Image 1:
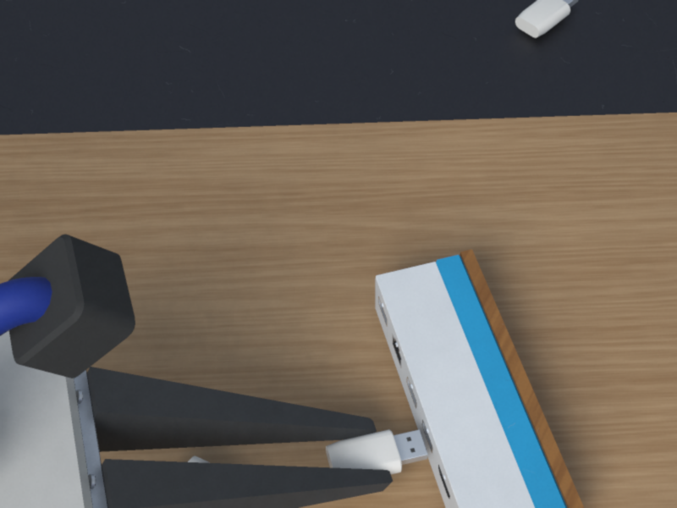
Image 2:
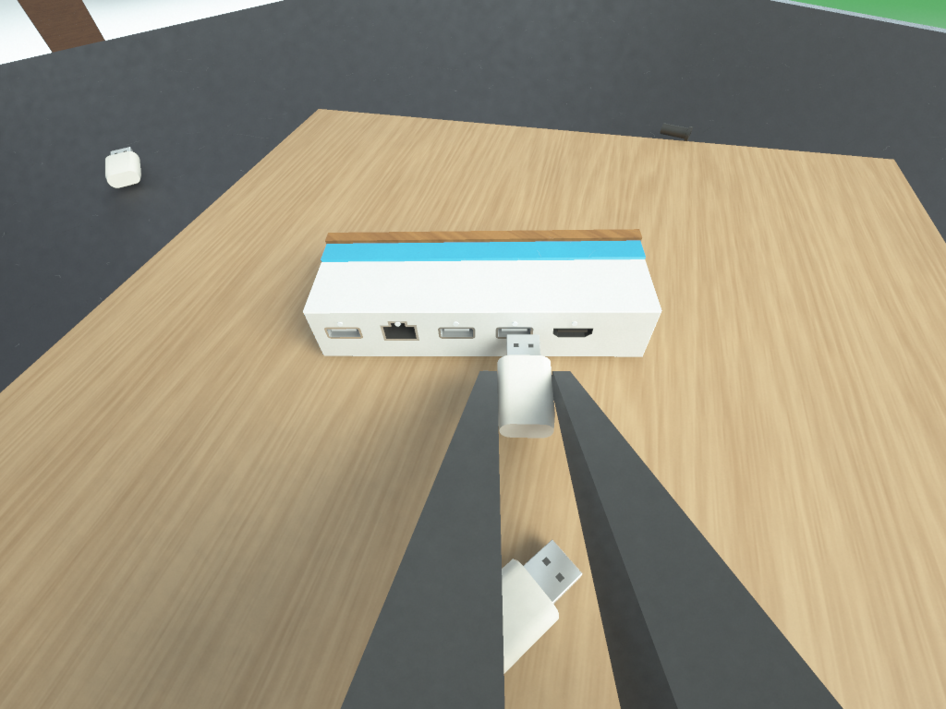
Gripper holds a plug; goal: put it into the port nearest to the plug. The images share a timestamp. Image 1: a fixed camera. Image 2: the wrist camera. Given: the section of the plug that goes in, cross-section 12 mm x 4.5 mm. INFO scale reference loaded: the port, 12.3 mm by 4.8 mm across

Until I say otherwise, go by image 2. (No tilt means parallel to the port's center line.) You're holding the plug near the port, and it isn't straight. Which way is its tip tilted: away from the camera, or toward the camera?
away

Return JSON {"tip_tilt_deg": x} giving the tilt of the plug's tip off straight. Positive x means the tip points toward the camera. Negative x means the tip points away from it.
{"tip_tilt_deg": -2}

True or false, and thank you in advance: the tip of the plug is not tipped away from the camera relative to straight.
False

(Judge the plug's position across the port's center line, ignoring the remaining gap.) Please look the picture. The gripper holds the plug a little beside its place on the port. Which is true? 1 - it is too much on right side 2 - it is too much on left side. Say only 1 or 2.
1

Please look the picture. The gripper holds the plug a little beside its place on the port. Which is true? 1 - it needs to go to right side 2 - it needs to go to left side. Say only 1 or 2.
2

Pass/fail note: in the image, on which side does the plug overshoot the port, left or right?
Right
